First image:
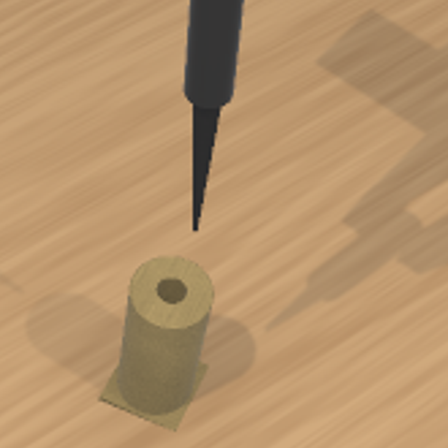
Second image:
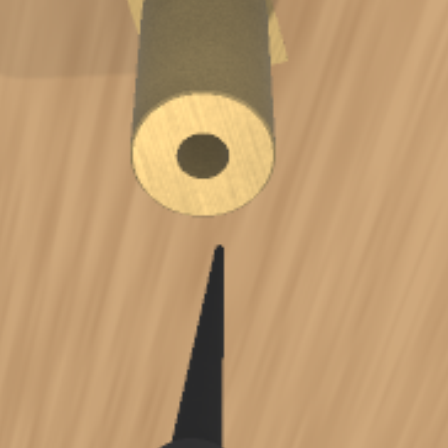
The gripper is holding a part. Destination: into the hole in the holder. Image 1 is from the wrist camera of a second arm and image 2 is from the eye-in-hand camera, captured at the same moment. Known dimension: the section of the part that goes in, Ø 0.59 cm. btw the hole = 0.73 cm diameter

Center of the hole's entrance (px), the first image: (171, 290)
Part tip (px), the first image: (195, 229)
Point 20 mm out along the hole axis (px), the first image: (180, 243)
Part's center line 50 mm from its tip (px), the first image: (210, 70)
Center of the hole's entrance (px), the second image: (202, 156)
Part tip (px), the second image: (219, 249)
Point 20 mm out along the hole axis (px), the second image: (202, 232)
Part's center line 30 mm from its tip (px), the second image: (203, 392)
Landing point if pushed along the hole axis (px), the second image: (219, 147)
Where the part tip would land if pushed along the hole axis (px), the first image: (182, 292)
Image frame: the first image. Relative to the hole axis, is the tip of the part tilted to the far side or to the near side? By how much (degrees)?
Near side, 2°
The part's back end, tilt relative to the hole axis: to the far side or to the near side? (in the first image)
Far side
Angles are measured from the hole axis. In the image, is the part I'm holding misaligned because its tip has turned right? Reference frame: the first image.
Yes
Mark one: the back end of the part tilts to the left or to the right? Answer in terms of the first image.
left
